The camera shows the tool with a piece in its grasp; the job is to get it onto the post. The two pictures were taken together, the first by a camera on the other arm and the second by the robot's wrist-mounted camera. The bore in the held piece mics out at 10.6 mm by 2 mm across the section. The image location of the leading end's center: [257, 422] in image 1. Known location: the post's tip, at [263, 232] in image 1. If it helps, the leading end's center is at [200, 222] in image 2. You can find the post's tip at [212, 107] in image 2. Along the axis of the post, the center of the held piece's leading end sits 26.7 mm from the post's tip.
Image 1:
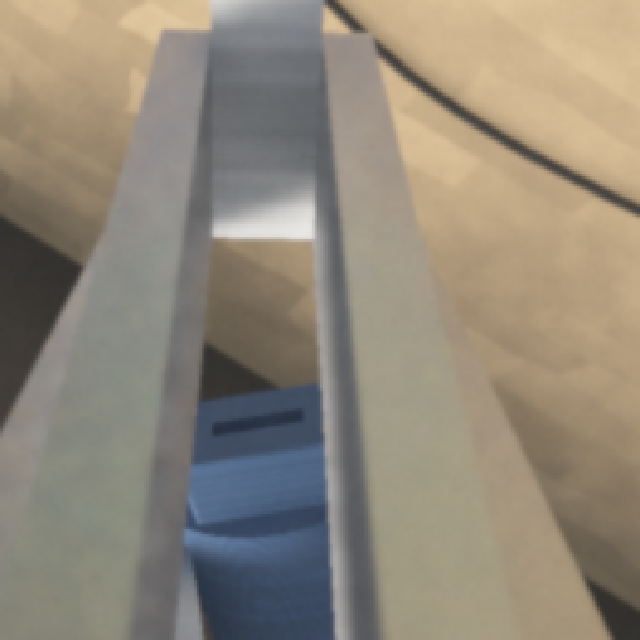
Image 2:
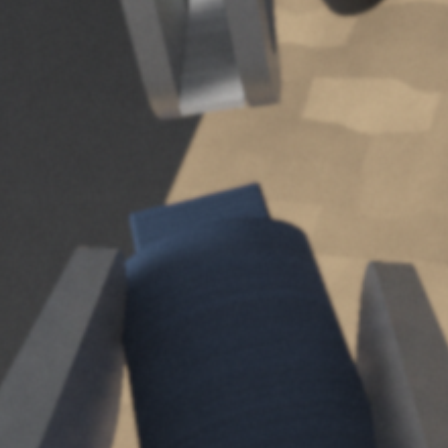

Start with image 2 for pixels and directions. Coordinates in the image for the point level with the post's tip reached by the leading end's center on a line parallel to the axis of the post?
[208, 99]
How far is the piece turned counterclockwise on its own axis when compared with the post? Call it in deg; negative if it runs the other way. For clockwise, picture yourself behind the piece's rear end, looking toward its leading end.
-2
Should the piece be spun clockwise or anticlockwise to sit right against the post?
anticlockwise
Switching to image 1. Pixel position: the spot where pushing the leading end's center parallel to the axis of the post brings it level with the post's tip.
[260, 242]
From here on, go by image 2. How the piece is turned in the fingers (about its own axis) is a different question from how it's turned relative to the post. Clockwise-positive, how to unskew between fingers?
+11°
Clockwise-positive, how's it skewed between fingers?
-11°
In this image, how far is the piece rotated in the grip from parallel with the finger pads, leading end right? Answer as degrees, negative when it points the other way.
-13
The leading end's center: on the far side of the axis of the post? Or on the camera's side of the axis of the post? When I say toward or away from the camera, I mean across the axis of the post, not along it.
Camera's side
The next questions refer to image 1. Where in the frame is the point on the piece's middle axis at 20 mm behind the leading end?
[293, 540]
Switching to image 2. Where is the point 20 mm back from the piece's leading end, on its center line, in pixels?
[227, 324]
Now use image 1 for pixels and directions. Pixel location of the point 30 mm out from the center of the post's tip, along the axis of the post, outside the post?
[259, 431]
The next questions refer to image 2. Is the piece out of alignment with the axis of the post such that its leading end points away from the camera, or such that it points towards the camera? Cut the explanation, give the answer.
Away
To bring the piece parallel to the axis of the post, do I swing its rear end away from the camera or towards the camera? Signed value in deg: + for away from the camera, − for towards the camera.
6
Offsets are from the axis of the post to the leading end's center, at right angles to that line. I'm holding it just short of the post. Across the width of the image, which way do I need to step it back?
To the right.
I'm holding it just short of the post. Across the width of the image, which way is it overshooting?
To the left.
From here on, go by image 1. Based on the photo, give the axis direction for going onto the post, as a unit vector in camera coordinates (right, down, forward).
[0.01, -0.85, -0.53]
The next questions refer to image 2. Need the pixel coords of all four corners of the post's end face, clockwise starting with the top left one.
[179, 107], [243, 98], [245, 106], [181, 115]
